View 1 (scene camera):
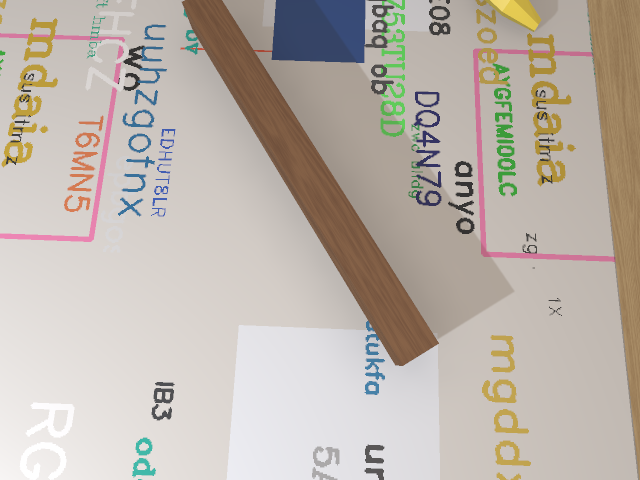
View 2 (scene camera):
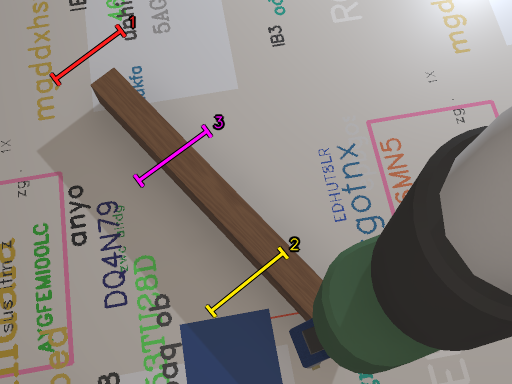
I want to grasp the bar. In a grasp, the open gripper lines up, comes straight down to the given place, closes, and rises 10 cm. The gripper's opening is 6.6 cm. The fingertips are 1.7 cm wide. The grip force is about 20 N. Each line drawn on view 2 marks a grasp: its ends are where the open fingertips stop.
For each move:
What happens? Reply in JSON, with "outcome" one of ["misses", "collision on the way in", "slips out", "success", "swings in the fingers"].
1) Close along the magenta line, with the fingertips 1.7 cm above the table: {"outcome": "success"}
